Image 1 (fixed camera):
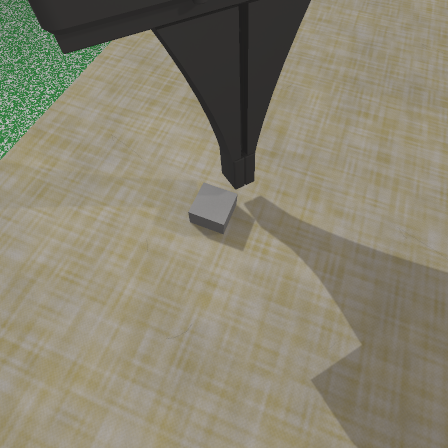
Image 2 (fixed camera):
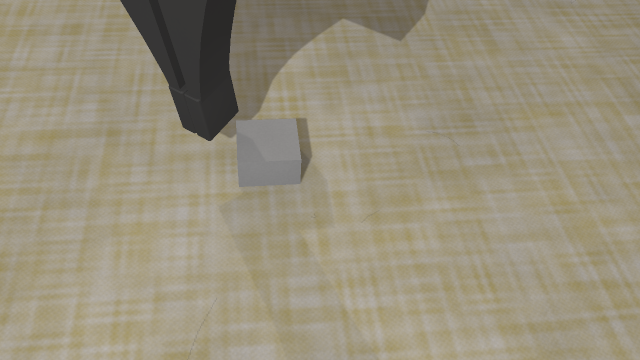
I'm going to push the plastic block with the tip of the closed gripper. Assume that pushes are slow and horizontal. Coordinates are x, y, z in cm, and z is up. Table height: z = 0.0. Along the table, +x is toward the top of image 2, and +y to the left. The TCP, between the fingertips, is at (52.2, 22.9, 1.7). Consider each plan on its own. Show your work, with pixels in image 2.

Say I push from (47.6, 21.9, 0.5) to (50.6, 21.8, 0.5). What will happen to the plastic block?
Center of mass: (267, 152)
Path: (224, 235) to (238, 172)
Looking along the push, its line passes 1.0 cm left of the center of mass.
Pushing on the left turns it clockwise.
Answer: It slides, and turns clockwise by about 30° (seen from above).

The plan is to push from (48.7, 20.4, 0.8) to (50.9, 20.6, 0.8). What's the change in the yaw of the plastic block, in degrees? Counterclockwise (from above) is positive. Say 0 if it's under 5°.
Center of mass: (267, 152)
Path: (272, 206) to (268, 161)
The line of the push goes through the center of mass.
That leaves almost no lever to turn it.
Answer: 0

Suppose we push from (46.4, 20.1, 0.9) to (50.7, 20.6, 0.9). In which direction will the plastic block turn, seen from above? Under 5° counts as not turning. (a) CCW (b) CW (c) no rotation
Center of mass: (267, 152)
Path: (276, 257) to (269, 163)
The line of the push goes through the center of mass.
That leaves almost no lever to turn it.
Answer: c

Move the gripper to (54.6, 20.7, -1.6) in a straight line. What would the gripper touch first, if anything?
Path of the gripper's tip: (211, 119) to (272, 141)
Height above the table: 1.7 cm to -1.6 cm
After 0.7 cm, a finger hits the plastic block at (236, 127).
Answer: The plastic block

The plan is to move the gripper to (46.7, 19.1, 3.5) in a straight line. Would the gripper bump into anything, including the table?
Path of the gripper's tip: (211, 119) to (311, 200)
Height above the table: 1.7 cm to 3.5 cm
Nothing is in the way.
Answer: No
